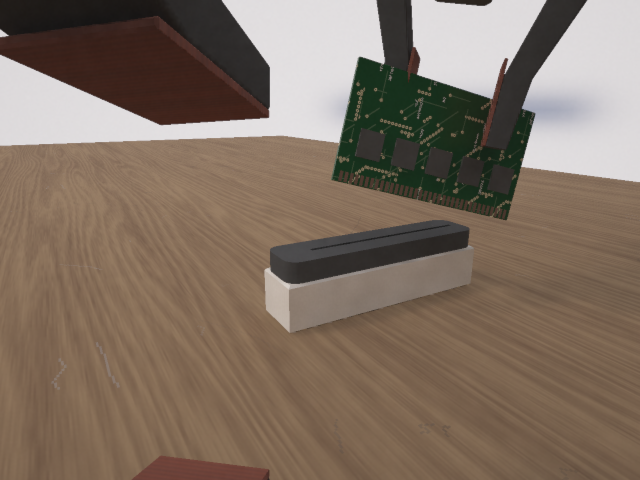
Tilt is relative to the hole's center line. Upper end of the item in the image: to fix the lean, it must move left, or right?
left

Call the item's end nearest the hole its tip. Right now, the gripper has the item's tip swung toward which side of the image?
Left

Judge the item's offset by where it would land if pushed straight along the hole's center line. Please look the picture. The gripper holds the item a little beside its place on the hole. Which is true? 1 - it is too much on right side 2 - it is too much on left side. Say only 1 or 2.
1

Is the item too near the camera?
Yes

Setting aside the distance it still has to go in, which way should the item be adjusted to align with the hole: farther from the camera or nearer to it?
Farther

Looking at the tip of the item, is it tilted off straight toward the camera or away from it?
Toward
